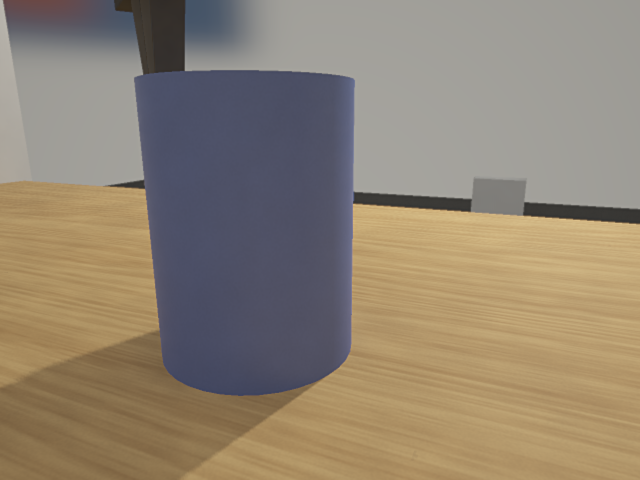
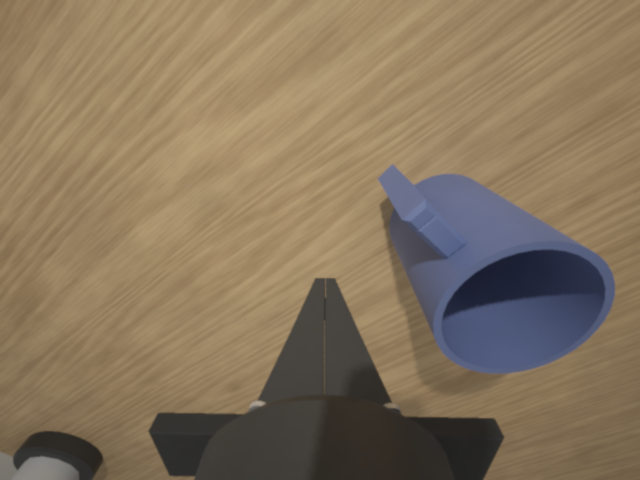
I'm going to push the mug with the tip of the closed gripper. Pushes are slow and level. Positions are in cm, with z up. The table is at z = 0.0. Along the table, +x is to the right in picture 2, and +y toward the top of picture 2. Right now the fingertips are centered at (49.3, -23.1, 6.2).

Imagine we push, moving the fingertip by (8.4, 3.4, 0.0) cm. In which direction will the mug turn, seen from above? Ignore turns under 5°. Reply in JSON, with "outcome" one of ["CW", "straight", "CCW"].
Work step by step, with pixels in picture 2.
The push goes from (325, 286) to (496, 231).
In picture 2, it goes mostly right.
The center of mass is at (458, 246). Projected to the push's height, it's at (473, 264).
The push's line passes above the center of mass.
Pushing right, above the center of mass, turns it clockwise.
Answer: {"outcome": "CW"}
